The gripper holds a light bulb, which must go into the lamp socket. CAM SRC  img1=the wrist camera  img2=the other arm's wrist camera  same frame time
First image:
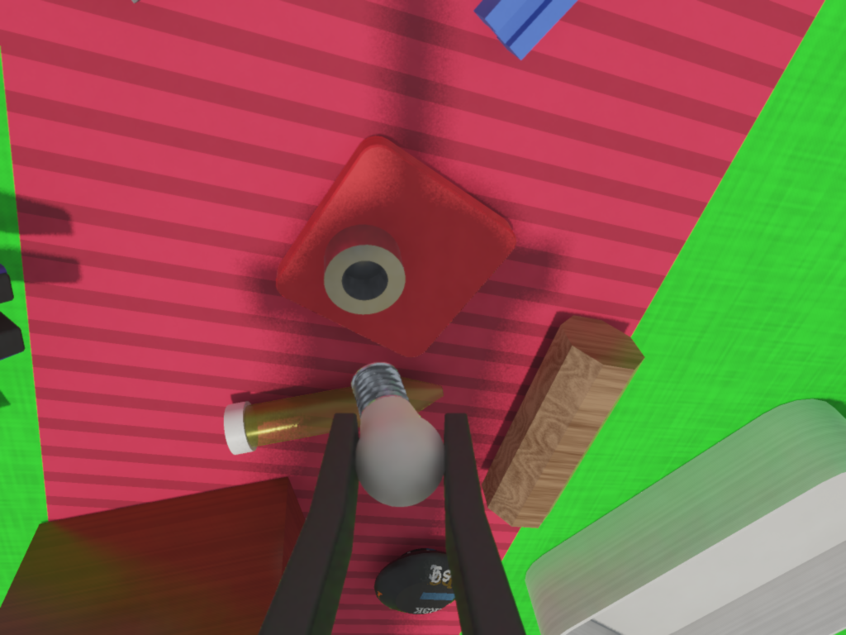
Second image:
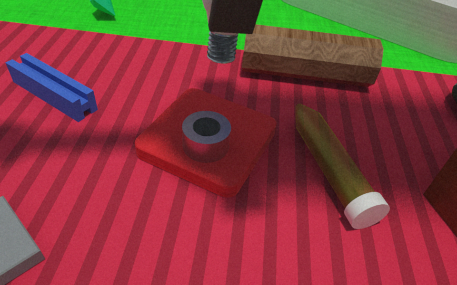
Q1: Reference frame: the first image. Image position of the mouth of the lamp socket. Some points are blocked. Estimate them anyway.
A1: [365, 281]
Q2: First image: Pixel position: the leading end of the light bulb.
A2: [375, 378]
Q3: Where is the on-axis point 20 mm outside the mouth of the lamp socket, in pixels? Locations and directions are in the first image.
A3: [369, 320]
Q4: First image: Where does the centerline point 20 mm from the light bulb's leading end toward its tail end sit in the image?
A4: [395, 442]
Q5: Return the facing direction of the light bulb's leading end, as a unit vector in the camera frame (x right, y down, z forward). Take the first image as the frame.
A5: [-0.28, -0.61, 0.74]
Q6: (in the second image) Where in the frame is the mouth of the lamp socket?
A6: [206, 126]
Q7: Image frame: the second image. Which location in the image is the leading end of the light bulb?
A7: [220, 58]
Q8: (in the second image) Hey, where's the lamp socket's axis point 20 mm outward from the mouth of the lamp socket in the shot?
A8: [207, 93]
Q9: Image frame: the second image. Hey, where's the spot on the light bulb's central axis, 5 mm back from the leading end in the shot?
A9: [222, 46]
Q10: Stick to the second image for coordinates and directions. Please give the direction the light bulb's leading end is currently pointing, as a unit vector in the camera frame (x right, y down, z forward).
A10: [-0.12, 0.80, 0.58]
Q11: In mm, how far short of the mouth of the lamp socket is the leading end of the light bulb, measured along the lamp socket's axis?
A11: 37.9 mm
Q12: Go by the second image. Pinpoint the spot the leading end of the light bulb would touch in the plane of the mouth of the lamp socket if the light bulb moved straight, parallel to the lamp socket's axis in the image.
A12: [216, 125]
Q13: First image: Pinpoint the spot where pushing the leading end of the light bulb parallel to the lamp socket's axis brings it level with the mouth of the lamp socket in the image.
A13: [366, 294]
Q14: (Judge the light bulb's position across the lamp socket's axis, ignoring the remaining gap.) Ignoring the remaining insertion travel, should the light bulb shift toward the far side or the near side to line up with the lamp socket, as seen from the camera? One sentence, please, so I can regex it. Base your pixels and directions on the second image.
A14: It should shift toward the near side.
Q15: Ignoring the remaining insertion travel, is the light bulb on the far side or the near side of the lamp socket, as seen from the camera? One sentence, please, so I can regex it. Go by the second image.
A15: It is on the far side.
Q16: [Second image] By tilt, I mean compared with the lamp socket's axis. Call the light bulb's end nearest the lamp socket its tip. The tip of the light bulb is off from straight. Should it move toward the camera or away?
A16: away
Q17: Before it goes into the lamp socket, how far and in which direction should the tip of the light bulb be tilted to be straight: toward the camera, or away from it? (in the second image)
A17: 9° away from the camera
